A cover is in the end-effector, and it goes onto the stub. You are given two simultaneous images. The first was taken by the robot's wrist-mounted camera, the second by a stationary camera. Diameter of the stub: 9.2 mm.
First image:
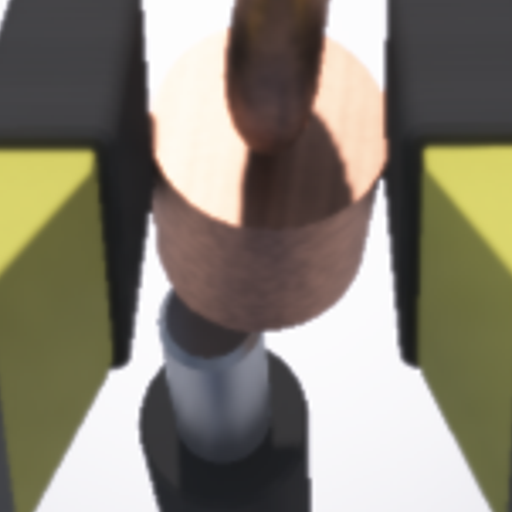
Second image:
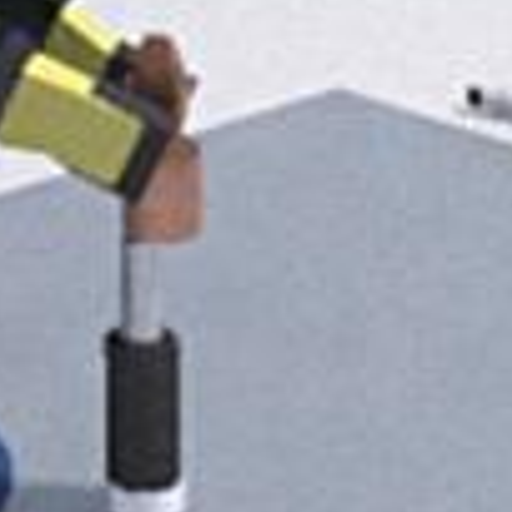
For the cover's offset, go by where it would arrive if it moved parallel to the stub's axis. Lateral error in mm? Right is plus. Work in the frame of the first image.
5.0 mm
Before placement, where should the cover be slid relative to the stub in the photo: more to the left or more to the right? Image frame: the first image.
It should be slid more to the left.
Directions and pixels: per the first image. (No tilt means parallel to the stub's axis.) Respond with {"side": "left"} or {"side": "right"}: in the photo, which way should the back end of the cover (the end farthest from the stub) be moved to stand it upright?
{"side": "left"}
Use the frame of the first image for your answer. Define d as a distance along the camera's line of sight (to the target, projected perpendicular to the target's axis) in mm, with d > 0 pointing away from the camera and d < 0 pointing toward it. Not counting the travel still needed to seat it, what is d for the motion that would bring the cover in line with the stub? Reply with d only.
-5.3
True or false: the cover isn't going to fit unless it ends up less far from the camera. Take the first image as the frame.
True
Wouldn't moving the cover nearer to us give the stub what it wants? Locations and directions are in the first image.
Yes
